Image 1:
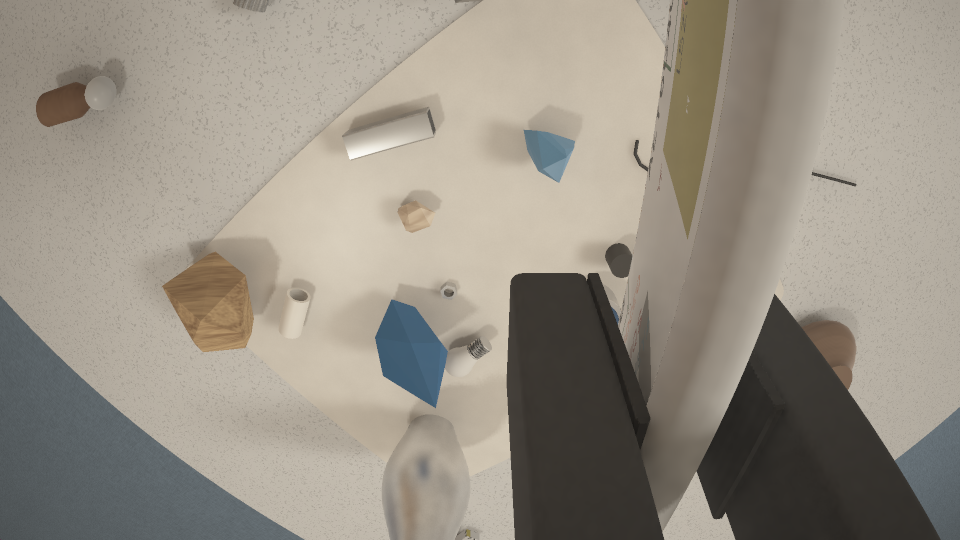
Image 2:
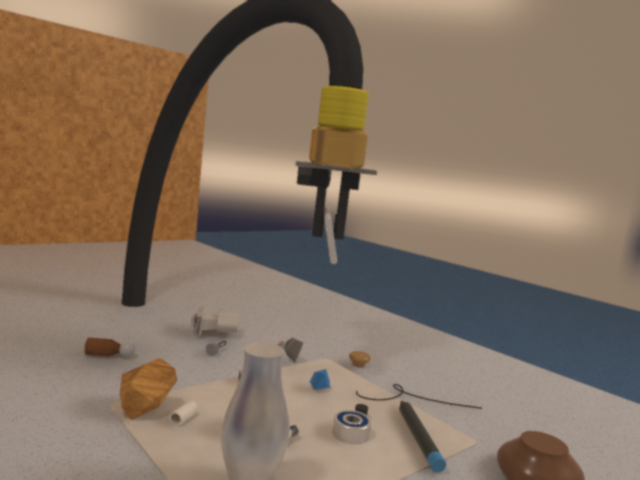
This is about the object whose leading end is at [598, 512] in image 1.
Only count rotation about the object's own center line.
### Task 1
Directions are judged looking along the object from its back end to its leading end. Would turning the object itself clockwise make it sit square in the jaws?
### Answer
no
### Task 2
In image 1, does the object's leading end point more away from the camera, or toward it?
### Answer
away
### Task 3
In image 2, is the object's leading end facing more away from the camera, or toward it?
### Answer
toward
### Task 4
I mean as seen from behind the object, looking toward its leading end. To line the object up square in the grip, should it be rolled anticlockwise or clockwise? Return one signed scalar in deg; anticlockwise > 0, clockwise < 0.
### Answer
15
